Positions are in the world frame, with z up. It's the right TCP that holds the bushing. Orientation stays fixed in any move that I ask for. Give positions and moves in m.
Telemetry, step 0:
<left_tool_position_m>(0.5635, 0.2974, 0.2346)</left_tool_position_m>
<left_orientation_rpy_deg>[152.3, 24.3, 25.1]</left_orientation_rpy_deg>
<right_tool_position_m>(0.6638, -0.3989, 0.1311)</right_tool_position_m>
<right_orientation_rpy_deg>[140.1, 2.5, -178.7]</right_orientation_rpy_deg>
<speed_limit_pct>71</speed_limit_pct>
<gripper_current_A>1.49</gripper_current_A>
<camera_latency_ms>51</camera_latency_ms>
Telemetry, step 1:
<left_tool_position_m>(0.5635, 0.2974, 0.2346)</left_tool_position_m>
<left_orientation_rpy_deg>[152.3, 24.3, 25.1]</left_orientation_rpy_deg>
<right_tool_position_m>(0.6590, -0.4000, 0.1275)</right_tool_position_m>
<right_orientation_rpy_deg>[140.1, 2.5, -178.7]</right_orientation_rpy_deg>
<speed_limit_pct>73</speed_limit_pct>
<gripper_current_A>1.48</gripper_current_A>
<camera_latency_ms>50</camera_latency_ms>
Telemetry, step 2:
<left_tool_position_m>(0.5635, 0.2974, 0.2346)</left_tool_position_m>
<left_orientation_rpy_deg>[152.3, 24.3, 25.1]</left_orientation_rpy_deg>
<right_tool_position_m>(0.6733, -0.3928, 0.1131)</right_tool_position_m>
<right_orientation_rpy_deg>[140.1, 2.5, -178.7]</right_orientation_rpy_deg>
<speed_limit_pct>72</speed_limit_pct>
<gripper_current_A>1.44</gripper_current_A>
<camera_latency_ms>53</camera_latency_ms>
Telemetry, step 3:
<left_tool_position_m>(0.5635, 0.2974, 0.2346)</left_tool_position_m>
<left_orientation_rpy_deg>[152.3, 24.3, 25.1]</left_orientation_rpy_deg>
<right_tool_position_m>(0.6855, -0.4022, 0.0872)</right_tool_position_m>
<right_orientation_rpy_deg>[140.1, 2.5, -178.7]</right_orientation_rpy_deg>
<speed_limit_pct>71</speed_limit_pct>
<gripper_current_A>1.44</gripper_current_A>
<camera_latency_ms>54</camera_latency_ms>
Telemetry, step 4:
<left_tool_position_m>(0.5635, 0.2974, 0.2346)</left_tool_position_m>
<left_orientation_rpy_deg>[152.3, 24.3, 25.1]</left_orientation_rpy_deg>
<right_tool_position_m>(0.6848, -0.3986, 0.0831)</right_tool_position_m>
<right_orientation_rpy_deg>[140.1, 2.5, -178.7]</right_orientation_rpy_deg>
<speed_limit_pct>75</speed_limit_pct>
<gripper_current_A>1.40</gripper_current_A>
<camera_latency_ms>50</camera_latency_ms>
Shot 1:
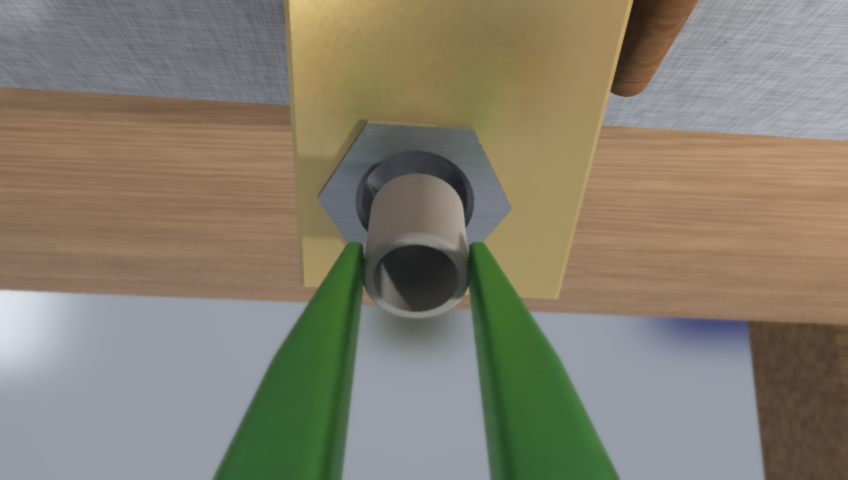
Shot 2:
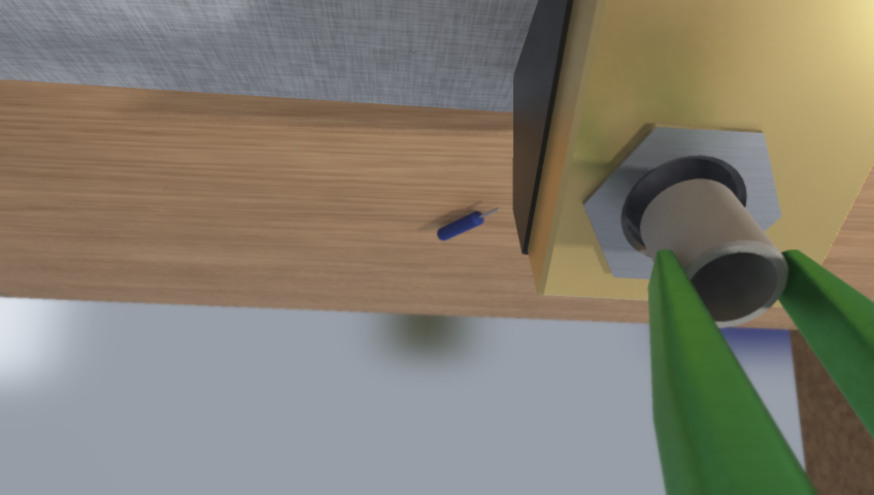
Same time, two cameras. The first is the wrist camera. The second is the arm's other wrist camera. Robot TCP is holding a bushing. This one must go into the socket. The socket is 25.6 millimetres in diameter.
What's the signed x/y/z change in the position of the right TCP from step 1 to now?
(0.0258, 0.0014, -0.0444)
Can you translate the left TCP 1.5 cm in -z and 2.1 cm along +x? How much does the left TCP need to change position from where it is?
(0.0210, 0.0000, -0.0150)
